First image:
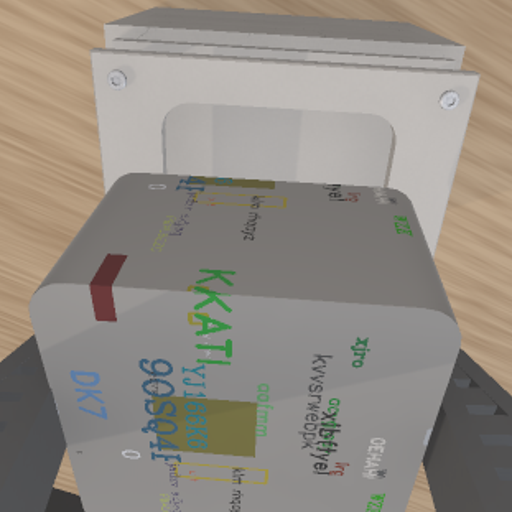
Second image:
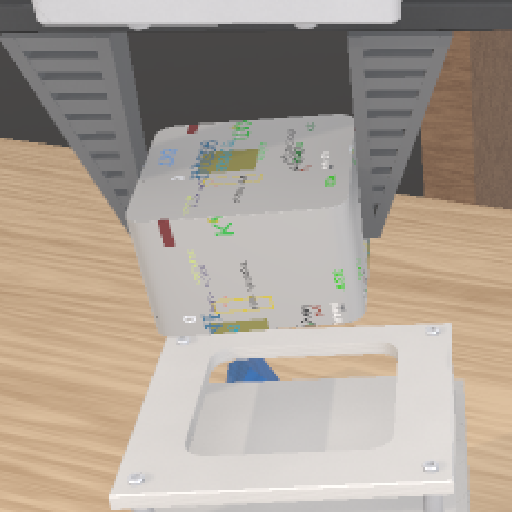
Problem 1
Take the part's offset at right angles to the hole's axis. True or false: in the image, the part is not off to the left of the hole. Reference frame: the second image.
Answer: False
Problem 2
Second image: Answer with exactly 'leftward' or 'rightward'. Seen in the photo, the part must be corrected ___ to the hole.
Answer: rightward
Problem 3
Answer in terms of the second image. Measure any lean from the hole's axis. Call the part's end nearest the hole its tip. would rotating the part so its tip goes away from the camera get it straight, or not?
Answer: no
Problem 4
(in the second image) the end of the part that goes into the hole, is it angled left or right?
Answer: right
